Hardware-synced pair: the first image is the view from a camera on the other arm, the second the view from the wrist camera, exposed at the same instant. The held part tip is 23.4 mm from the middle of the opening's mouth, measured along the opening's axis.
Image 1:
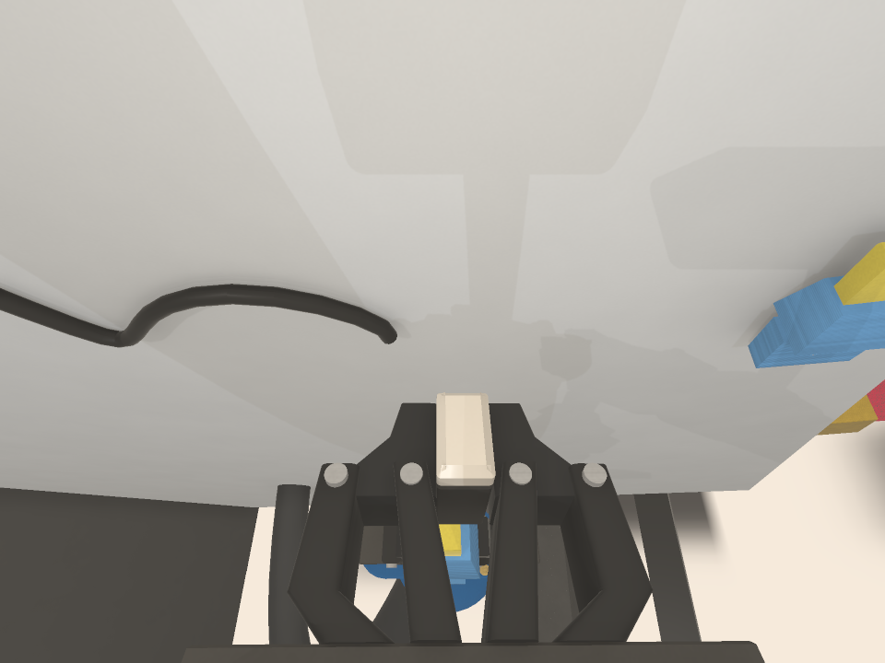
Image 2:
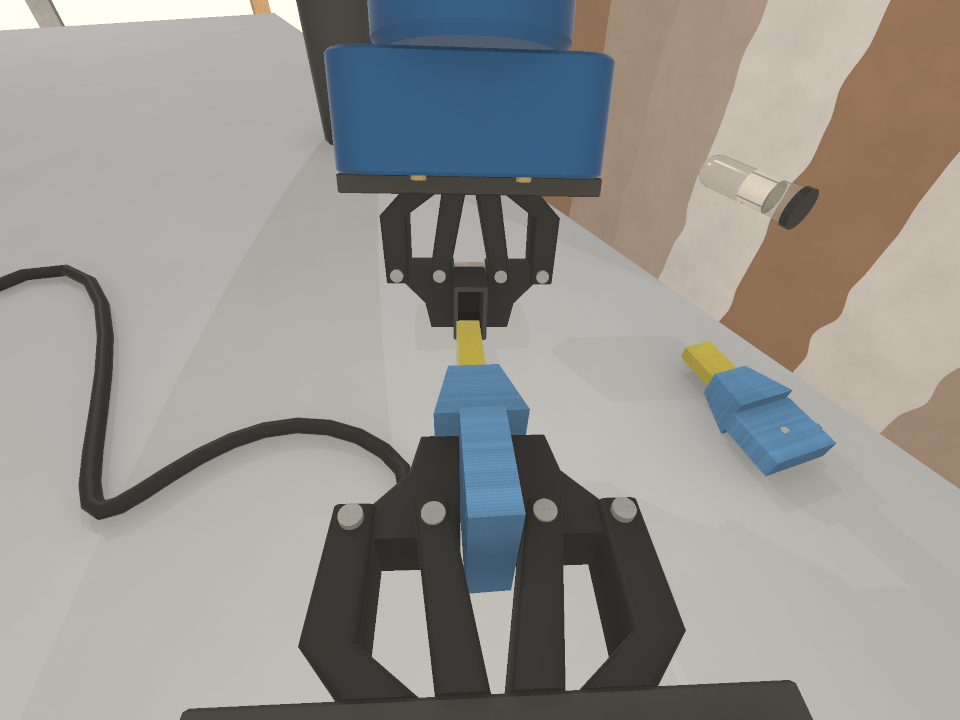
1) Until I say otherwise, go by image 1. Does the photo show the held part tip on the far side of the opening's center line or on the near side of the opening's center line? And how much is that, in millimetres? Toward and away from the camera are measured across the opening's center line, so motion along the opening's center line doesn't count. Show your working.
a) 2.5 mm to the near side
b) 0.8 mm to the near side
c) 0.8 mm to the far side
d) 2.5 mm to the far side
Image 1: tip at (449, 523), opening at (458, 484)
Image 2: tip at (467, 339), opening at (470, 314)
Let g be the gap along the axis, d the offset away from image 1's camera, and s the offset to the right in image 1
s ≈ -1.3 mm
In image 1 it looks 11.3 mm out along the axis: 0.38 g - 0.92 d - 0.01 s = 11.3
In image 2 it looks 7.4 mm out along the axis: 0.41 g + 0.91 d - 0.05 s = 7.4
Solving: g = 23.5 mm, d = -2.5 mm
So: a

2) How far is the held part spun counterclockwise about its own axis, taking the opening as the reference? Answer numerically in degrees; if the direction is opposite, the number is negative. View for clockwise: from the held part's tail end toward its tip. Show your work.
Across its tip, its midline runs from (439, 523) to (460, 523)
Matched to the opening, that would run from (439, 523) to (460, 523)
So it's rolled about 0°
So: 0

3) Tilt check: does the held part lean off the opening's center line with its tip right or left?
Left

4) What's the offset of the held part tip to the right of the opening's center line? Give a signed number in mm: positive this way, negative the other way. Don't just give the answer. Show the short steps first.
Tip at (449, 523), opening at (458, 484)
Gap along the axis ≈ 23.4 mm
Pushed straight in, it lands at (452, 493)
Its miss has a component of 5.1 px left
Scale that way ≈ 3.8 px/mm
Offset = 5.1 / 3.8 = 1.3 mm
So: -1.3

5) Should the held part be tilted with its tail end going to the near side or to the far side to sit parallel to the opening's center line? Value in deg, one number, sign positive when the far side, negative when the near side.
-11

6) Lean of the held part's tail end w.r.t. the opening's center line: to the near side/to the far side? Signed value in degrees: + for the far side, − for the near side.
+11
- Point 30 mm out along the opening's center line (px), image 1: (454, 522)
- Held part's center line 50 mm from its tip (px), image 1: (452, 539)
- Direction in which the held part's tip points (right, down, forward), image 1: [-0.03, -0.53, -0.85]
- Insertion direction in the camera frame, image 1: [0.02, -0.68, -0.74]
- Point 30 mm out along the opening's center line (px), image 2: (473, 357)
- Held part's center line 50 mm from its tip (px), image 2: (483, 480)
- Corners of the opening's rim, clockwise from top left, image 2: (457, 291), (483, 292), (482, 336), (457, 336)
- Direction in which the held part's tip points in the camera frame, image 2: [-0.09, -0.65, 0.75]
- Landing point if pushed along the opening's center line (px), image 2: (465, 308)

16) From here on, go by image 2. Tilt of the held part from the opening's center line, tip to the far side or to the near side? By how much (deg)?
Near side, 11°

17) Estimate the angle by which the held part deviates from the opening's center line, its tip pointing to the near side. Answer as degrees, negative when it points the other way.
+11
